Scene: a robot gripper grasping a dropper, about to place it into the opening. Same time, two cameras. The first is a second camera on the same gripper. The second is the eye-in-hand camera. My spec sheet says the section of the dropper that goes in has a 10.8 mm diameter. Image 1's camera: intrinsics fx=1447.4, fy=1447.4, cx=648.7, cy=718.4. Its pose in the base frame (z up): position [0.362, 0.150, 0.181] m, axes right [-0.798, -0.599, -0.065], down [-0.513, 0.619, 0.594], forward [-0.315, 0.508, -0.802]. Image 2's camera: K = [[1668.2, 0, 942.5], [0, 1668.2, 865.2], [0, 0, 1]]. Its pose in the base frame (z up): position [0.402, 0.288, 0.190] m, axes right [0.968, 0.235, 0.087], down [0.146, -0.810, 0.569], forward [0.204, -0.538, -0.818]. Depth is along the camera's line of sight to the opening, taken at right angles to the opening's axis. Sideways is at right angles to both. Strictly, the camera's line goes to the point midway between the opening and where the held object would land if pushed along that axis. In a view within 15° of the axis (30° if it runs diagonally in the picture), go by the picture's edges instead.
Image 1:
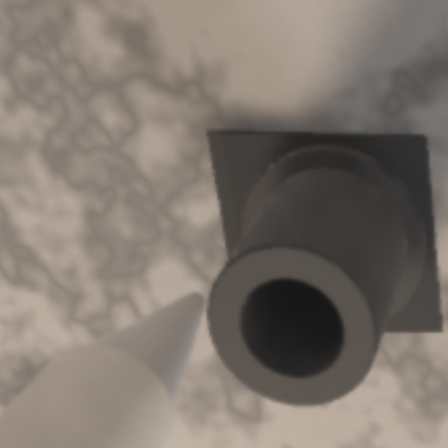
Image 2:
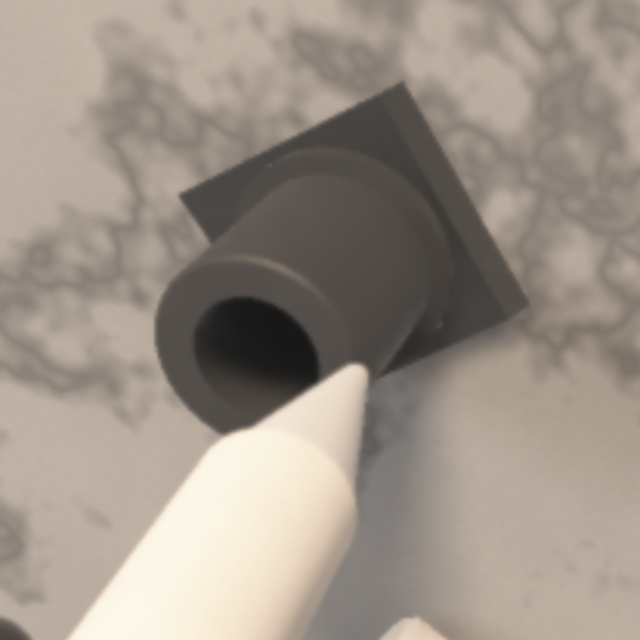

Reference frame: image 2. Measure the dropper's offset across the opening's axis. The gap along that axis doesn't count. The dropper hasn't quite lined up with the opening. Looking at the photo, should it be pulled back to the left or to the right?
It should be pulled back to the left.
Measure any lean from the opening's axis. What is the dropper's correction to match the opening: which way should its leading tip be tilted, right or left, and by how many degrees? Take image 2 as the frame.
Right, 2.7 degrees
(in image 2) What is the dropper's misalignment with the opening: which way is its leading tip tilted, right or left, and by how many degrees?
Left, 2.7 degrees
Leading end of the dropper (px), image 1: (195, 301)
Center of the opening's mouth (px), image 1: (292, 329)
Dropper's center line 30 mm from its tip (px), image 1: (99, 418)
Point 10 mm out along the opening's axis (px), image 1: (274, 365)
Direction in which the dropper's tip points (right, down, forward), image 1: [0.03, -0.58, 0.81]
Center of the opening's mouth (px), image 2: (257, 358)
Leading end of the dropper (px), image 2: (356, 375)
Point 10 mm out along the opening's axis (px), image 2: (221, 398)
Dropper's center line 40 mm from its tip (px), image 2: (233, 573)
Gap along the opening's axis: 3.3 mm
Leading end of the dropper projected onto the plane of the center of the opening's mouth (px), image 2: (365, 362)
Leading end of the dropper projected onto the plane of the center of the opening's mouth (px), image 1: (202, 290)
